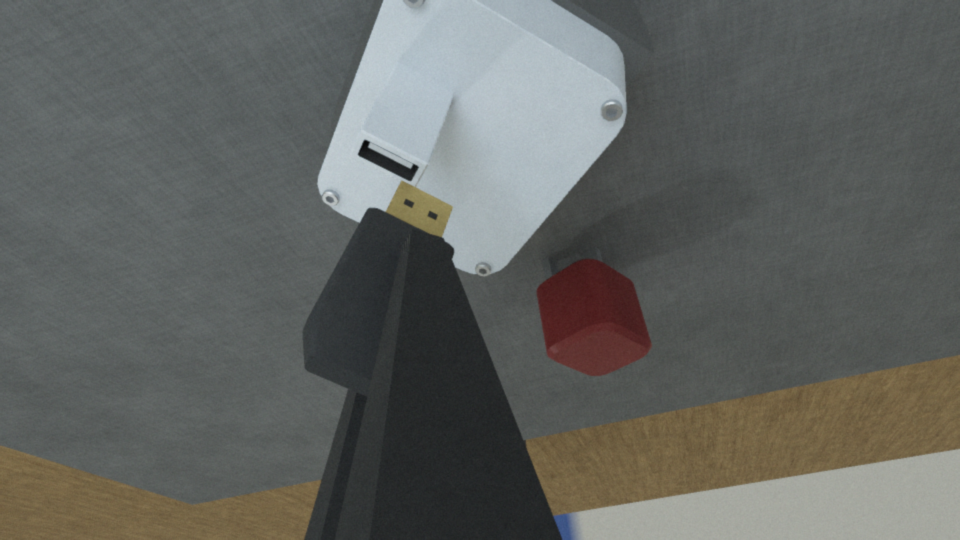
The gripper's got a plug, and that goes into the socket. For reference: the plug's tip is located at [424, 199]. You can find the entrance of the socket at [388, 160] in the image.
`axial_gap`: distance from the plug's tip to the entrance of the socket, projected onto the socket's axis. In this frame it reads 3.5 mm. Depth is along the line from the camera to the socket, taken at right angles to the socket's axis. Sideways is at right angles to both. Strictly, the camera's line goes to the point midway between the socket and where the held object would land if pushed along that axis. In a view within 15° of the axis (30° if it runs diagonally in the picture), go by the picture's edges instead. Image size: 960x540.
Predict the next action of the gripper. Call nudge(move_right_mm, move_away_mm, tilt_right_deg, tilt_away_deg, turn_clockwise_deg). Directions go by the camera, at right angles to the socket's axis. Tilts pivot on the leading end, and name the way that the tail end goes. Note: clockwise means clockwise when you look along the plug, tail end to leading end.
nudge(-9.8, -3.0, 3, 1, 1)
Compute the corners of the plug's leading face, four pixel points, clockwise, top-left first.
[401, 179], [453, 205], [445, 219], [394, 194]
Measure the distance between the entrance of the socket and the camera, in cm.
12.0 cm
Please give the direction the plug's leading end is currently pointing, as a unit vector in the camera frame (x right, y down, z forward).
[0.19, -0.68, 0.70]
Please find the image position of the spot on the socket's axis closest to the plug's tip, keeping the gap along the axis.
[383, 171]
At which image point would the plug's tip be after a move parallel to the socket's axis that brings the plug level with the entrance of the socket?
[427, 189]
